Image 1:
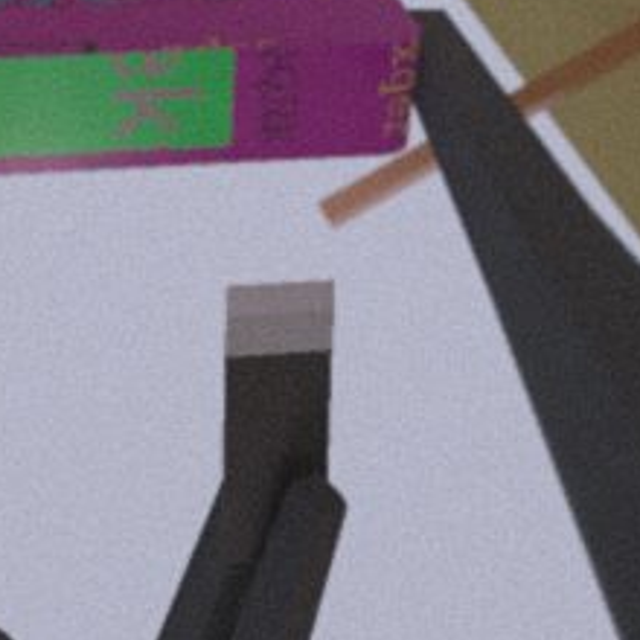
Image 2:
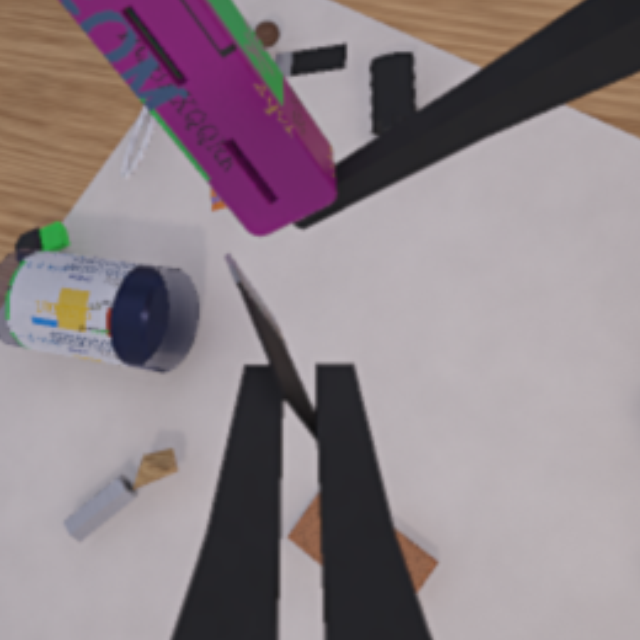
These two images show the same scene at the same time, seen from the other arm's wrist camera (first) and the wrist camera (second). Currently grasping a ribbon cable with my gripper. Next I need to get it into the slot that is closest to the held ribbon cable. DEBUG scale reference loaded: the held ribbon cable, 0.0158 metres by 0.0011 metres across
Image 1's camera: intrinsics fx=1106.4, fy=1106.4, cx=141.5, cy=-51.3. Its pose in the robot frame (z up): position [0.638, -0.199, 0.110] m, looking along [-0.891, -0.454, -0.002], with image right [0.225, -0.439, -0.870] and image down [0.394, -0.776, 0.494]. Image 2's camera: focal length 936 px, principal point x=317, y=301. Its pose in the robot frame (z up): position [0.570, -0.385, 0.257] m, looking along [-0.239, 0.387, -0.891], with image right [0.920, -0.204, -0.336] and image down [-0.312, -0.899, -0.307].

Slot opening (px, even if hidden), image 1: x=271, y=109
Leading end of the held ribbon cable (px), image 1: x=280, y=284
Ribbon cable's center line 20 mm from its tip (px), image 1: x=277, y=417
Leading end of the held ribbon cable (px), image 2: x=249, y=286
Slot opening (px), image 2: x=251, y=173
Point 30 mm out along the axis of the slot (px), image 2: x=247, y=269
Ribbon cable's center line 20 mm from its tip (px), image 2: x=275, y=347
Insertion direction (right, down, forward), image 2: [-0.03, -0.66, 0.75]
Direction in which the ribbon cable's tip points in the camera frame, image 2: [-0.26, -0.49, 0.83]
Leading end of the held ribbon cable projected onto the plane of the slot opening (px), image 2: x=253, y=188
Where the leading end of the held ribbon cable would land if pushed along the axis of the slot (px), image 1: x=293, y=101

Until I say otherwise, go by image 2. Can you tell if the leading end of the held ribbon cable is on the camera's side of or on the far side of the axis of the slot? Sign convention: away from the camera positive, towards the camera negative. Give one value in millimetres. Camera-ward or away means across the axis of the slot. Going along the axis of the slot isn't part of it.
3.6

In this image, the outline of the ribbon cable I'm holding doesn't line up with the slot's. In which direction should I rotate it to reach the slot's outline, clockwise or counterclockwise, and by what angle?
Counterclockwise, 4°.

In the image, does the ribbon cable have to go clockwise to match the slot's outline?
No.

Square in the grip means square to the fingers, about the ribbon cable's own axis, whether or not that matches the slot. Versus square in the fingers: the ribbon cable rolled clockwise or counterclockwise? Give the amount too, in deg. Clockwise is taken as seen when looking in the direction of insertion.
29° counterclockwise

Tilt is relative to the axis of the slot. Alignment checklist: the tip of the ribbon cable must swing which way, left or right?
right

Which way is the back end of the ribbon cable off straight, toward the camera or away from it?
Toward the camera, by 12°.

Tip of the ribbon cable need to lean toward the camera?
Yes

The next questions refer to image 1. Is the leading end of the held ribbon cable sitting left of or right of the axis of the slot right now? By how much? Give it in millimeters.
2.7 mm right

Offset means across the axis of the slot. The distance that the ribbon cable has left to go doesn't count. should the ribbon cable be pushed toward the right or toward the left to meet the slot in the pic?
toward the left
